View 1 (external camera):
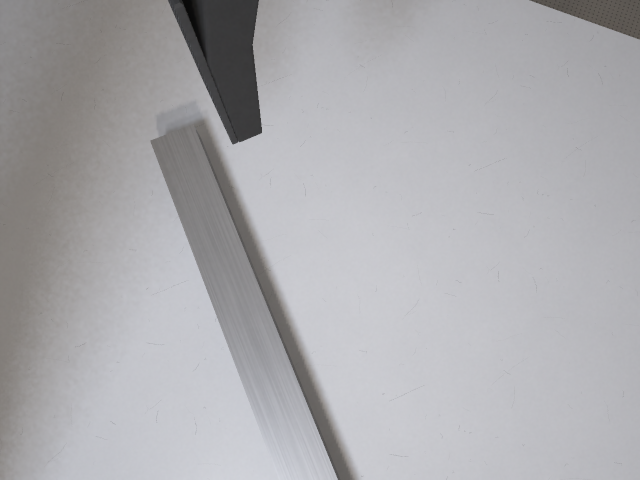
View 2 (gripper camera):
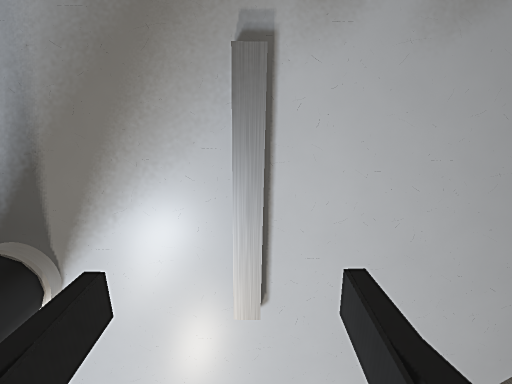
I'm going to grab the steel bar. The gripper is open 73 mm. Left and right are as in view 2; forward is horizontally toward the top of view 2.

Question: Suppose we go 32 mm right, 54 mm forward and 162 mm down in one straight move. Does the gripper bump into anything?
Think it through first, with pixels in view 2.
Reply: Path of the gripper's tip: (225, 293) to (282, 111)
Height above the table: 198 mm to 36 mm
Nothing is in the way.
Answer: No.
